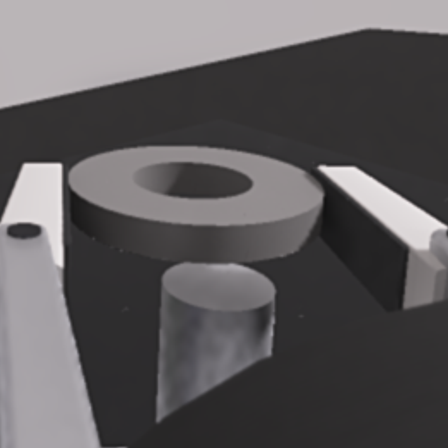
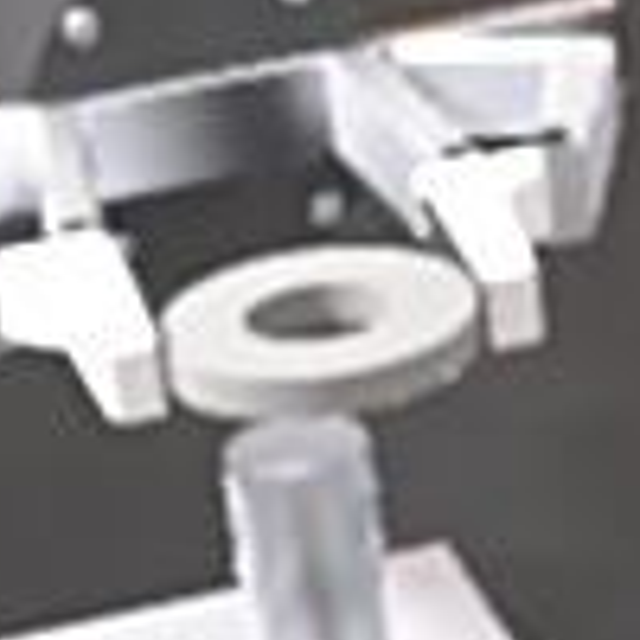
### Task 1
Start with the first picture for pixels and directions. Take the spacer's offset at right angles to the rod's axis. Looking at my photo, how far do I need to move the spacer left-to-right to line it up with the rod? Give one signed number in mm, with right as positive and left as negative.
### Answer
+5.5 mm
